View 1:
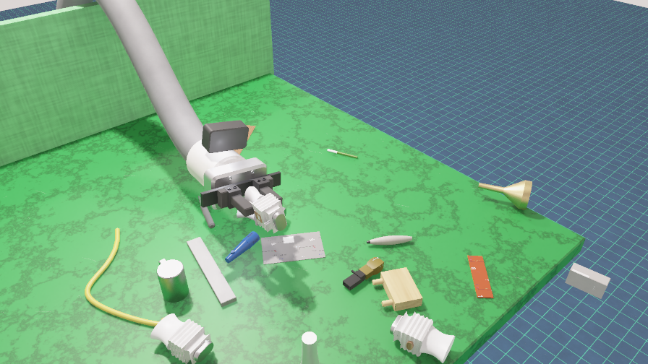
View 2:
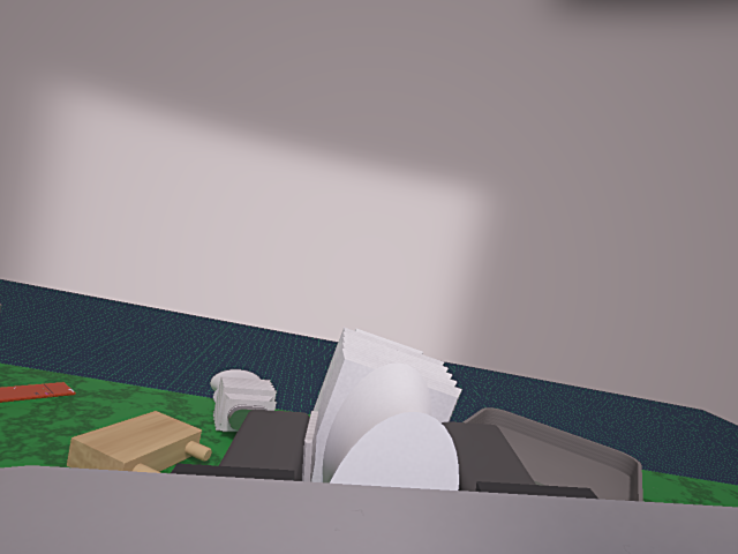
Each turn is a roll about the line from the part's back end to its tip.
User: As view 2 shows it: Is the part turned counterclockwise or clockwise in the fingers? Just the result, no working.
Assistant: clockwise
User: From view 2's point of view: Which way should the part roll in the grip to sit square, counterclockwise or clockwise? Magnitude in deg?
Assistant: counterclockwise, 16°
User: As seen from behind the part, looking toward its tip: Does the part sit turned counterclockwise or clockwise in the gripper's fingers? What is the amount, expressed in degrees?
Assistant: clockwise, 16°
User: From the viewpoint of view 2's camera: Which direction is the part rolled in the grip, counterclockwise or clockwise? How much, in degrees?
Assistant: clockwise, 16°
